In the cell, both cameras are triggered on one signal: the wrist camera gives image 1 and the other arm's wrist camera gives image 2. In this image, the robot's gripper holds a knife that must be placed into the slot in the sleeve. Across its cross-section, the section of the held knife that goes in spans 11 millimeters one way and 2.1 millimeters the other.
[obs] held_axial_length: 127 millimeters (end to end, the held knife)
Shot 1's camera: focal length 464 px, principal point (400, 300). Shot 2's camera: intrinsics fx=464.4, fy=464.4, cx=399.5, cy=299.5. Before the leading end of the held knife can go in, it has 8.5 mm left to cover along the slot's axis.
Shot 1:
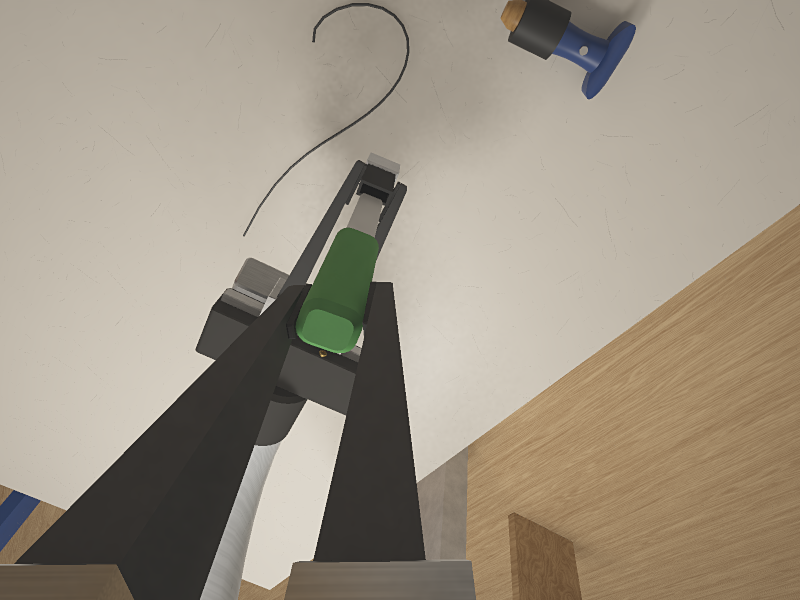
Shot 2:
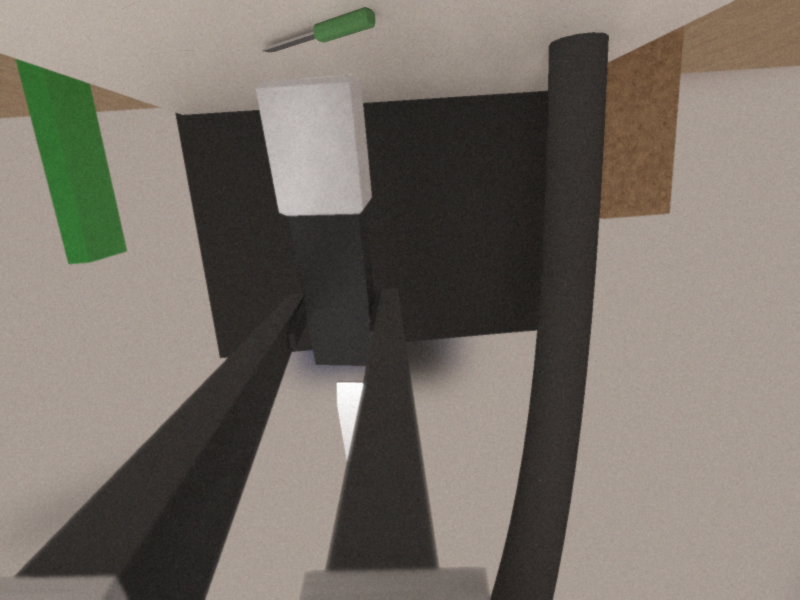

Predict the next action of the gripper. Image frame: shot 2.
It's lined up and straight, so guide it straight in.
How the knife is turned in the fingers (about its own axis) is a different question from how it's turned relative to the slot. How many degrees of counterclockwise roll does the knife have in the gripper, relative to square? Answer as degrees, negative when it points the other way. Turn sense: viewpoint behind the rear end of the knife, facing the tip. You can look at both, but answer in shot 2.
-25
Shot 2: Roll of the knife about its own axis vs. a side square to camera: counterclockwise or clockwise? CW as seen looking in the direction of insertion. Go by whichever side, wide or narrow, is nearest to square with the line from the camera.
Counterclockwise
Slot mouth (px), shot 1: (374, 193)
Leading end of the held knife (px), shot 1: (372, 197)
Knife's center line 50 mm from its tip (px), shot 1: (361, 229)
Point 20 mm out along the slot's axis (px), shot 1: (371, 203)
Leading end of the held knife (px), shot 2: (353, 382)
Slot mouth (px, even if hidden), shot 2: (348, 357)
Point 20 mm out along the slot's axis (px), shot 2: (356, 412)
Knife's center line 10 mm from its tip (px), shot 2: (356, 408)
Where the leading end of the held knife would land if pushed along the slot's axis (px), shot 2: (349, 357)
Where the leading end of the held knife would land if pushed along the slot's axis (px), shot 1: (373, 193)
